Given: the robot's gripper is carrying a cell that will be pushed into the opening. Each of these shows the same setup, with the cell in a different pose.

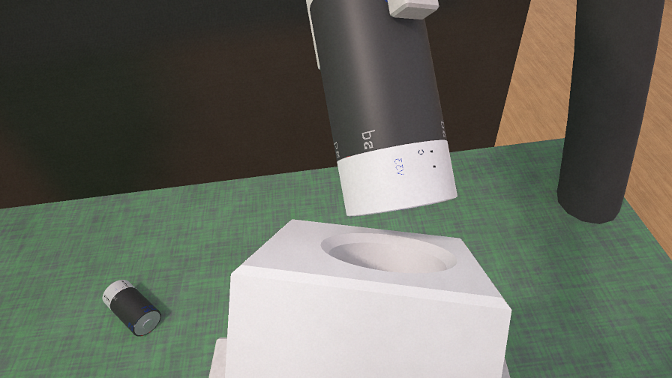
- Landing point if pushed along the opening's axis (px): (396, 245)
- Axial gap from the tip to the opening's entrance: 9 mm

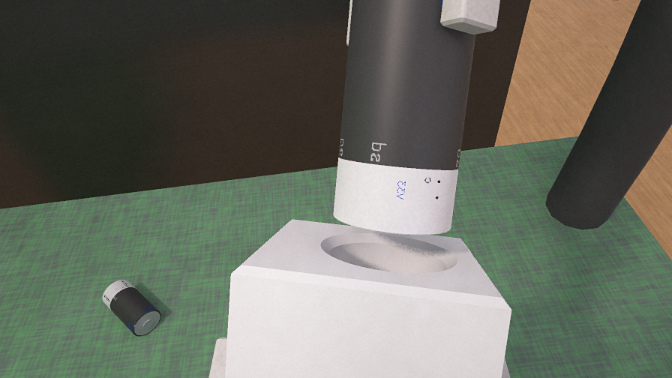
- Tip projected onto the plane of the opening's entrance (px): (387, 250)
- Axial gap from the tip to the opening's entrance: 7 mm

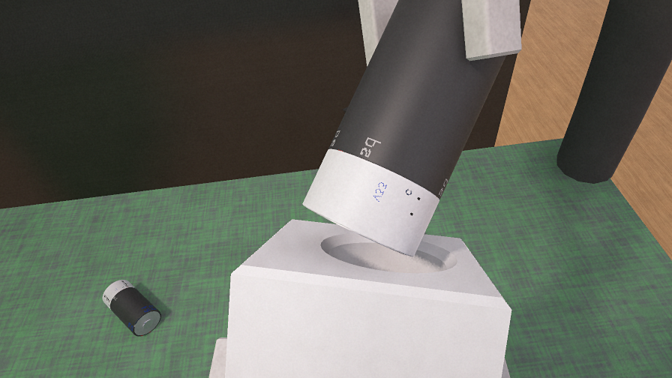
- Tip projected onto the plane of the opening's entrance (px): (354, 252)
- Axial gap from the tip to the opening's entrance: 5 mm

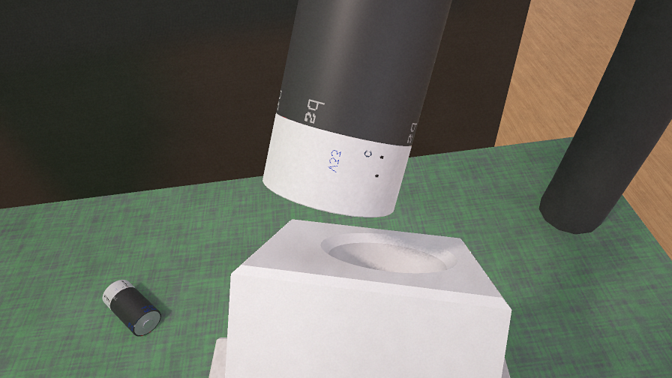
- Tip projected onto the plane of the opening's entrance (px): (322, 259)
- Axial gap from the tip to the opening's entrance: 13 mm

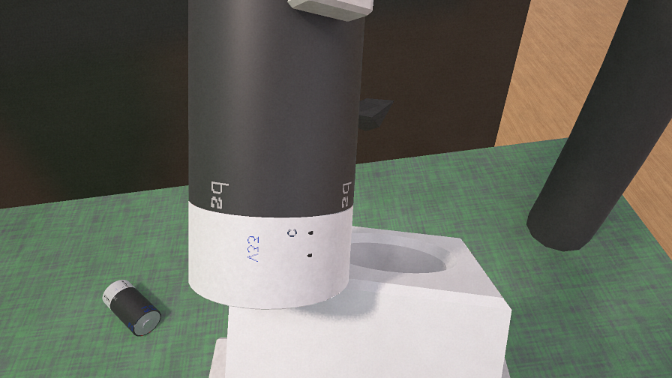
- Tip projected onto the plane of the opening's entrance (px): (270, 280)
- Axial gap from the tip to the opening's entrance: 1 mm
